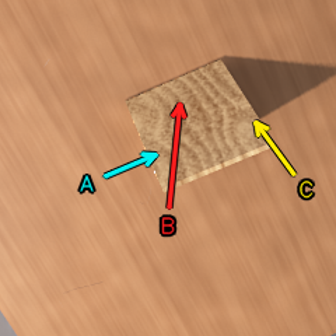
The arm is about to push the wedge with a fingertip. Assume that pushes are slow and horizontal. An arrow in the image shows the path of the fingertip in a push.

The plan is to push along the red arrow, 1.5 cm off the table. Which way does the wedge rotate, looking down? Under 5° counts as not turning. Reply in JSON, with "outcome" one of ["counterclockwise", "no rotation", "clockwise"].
{"outcome": "clockwise"}
